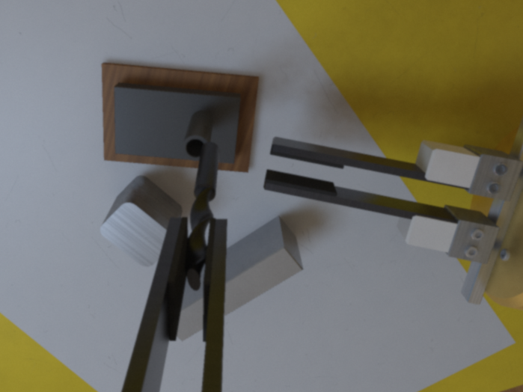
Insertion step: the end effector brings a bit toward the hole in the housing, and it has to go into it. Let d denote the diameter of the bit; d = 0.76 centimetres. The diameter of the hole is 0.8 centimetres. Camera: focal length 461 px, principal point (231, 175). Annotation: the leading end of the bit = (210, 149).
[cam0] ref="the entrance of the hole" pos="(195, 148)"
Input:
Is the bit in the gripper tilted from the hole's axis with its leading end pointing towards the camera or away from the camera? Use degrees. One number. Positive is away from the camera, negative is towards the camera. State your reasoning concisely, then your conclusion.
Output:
If it were straight, the bit would be seen about 21° from end-on
It's seen about 26° from end-on
Its tail end leans 26 - 21 = 5° away from the camera, so its leading end points towards the camera
So: -5

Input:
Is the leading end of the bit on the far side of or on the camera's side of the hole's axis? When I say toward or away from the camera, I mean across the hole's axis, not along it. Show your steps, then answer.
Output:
Leading end at (210, 149), hole at (195, 148)
Gap along the axis ≈ 3.6 mm
Pushed straight in, it lands at (210, 146)
Its miss has a component of 4.5 px towards the camera
Scale that way ≈ 2.25 px/mm
Offset = 4.5 / 2.25 = 2.0 mm
So: camera's side

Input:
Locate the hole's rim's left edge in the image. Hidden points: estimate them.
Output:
(186, 146)

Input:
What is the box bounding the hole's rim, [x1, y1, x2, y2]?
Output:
[186, 139, 205, 157]

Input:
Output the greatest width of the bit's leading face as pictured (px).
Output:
15 px

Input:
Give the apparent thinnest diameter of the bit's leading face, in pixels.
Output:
13 px

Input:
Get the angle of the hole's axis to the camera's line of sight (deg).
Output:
21°
